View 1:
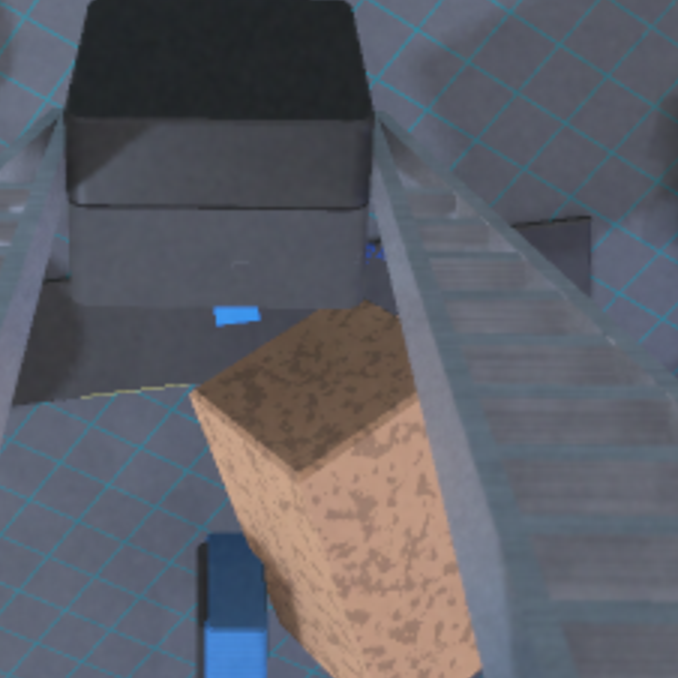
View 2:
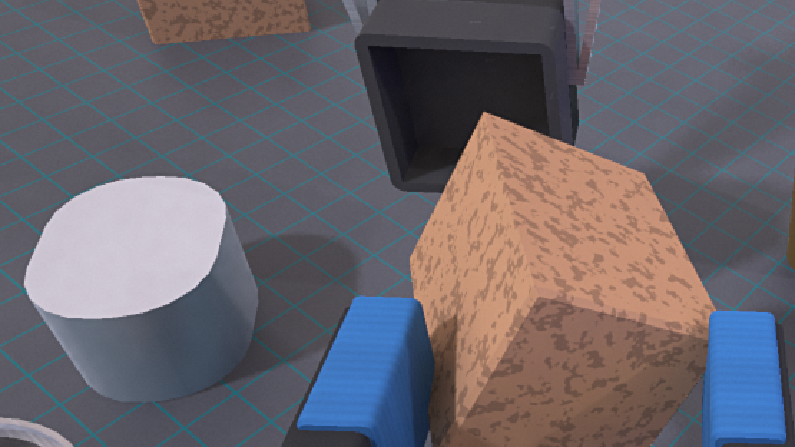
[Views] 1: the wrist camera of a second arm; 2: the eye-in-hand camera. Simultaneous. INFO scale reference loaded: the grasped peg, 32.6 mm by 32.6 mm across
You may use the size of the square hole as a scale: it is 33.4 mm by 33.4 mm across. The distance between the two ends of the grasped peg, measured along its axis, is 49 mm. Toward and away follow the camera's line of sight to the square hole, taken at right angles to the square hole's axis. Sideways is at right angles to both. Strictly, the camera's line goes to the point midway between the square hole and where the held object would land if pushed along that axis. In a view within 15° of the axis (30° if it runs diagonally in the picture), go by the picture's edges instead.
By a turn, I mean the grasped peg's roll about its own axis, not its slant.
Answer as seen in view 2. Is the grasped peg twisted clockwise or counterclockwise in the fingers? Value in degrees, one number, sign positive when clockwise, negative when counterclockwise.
+29.9

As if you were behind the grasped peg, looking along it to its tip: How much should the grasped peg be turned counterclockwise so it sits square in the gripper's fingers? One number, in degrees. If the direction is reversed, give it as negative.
+29.9

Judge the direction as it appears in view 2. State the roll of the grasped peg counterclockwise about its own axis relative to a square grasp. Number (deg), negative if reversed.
-29.9

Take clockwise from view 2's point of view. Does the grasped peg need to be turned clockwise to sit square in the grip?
No

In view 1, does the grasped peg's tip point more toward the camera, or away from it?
Toward
